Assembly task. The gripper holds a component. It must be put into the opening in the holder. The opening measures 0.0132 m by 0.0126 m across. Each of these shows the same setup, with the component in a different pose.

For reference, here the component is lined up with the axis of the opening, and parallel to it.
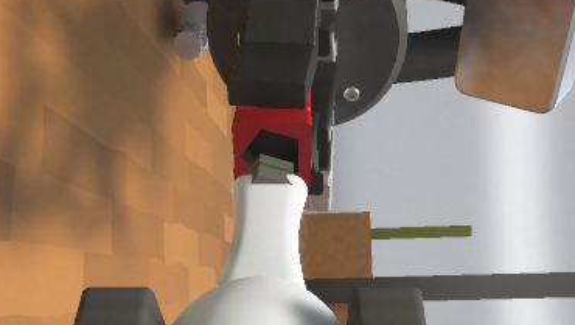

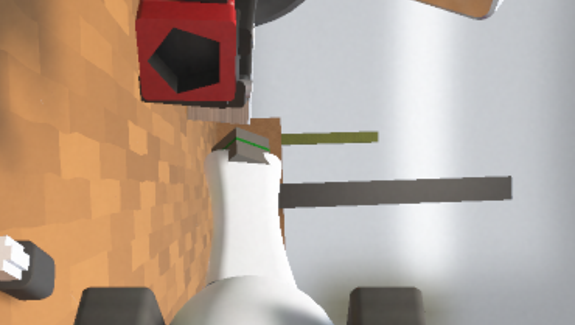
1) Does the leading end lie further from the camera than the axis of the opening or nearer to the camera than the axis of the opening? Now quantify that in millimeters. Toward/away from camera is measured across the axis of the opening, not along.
further, 18.4 mm
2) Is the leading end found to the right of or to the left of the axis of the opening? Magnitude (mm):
right, 9.6 mm
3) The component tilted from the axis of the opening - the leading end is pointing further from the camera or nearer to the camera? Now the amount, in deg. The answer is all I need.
0°
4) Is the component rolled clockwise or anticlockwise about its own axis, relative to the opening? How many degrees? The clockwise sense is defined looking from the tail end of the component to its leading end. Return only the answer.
clockwise, 6°
